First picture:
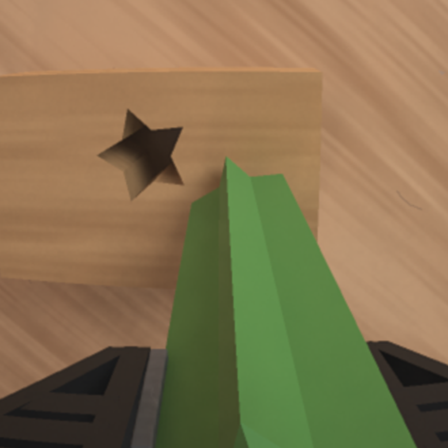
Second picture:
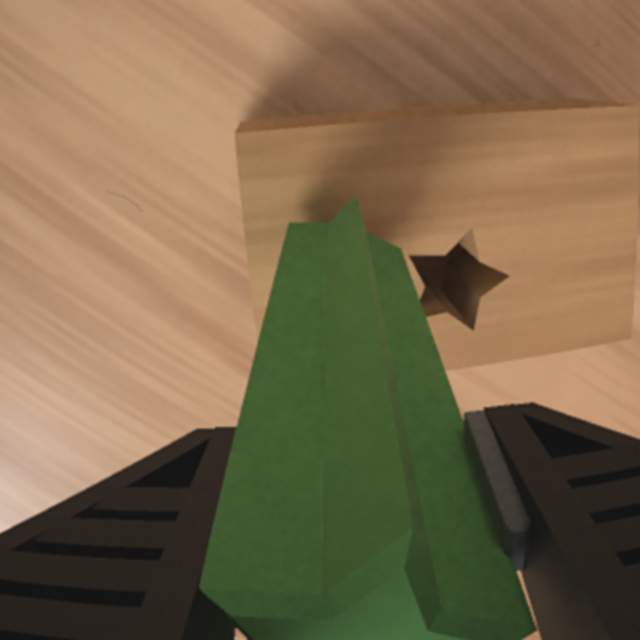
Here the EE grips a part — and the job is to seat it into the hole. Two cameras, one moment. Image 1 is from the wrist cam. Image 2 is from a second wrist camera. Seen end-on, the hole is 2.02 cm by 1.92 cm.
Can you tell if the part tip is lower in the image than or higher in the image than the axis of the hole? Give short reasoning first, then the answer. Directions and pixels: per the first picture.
Tip at (241, 201), hole at (143, 155)
Gap along the axis ≈ 2.0 mm
Pushed straight in, it lands at (242, 198)
Its miss has a component of 41.5 px toward the bottom of the picture
Scale that way ≈ 4.66 px/mm
Offset = 41.5 / 4.66 = 8.9 mm
Final answer: Lower
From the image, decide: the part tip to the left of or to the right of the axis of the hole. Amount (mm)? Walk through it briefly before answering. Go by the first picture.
Tip at (241, 201), hole at (143, 155)
Gap along the axis ≈ 2.0 mm
Pushed straight in, it lands at (242, 198)
Its miss has a component of 97.5 px to the right
Scale that way ≈ 4.72 px/mm
Offset = 97.5 / 4.72 = 20.7 mm
Final answer: Right, 20.7 mm
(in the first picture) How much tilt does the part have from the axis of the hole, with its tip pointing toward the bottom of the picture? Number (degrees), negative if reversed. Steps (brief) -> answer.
Tip at (241, 201)
50 mm back along its center line: (257, 312)
If it were straight, that would be at (215, 313)
The difference has a component of 1.2 px toward the top of the picture
At about 7.34 px/mm, that's 1.2 / 7.34 = 0.2 mm
Its back end leans asin(0.2 / 50) = 0° that way
Final answer: 0
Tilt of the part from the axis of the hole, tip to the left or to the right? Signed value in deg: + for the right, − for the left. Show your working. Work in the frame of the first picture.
Tip at (241, 201)
50 mm back along its center line: (257, 312)
If it were straight, that would be at (215, 313)
The difference has a component of 41.8 px to the right
At about 8.34 px/mm, that's 41.8 / 8.34 = 5.0 mm
Its back end leans asin(5.0 / 50) = 6° that way, so its tip points to the left
Final answer: -6
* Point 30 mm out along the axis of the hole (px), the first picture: (100, 192)
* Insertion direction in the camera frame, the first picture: [0.05, -0.21, 0.98]
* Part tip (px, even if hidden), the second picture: (340, 251)
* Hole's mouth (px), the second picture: (455, 282)
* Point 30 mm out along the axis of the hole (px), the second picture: (513, 348)
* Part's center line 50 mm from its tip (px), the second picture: (347, 390)
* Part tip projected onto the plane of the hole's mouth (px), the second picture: (339, 248)
